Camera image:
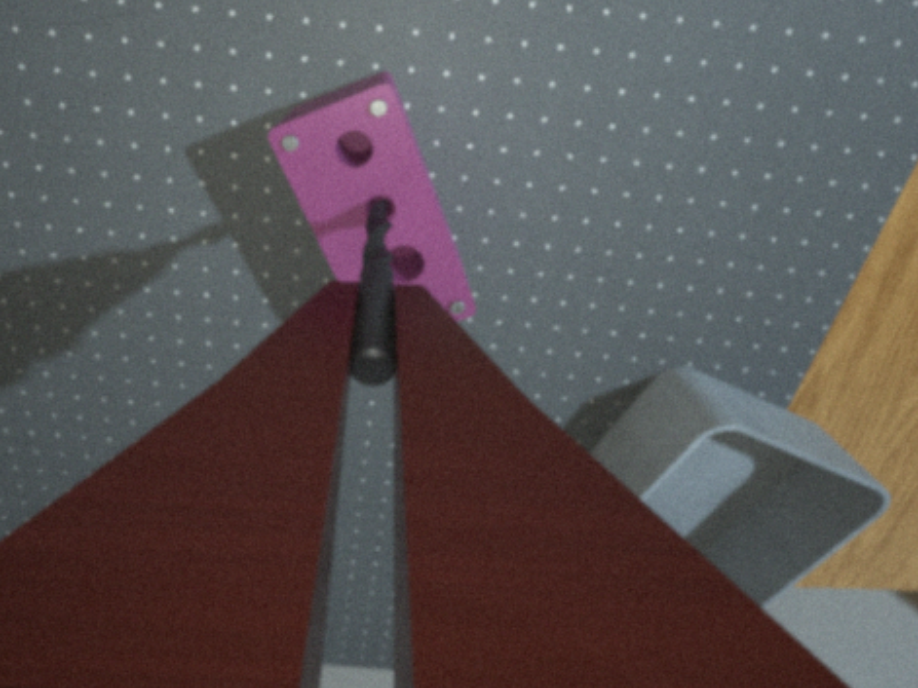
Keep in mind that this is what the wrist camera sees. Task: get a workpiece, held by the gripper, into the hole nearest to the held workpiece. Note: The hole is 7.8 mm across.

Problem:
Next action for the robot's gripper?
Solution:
It's lined up and straight, so push it straight in.

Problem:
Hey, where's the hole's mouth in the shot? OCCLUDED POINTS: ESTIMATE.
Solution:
(380, 209)

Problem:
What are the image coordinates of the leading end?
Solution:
(380, 209)

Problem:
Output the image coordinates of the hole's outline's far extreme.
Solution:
(379, 221)

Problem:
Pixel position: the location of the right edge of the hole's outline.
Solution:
(392, 210)

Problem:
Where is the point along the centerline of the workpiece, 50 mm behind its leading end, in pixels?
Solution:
(375, 300)

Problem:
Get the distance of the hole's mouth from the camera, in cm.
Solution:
14.4 cm

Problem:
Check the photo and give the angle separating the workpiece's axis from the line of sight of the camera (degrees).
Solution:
22°

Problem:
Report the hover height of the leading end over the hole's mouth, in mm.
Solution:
0.2 mm

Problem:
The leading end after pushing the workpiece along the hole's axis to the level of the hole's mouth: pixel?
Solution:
(380, 209)
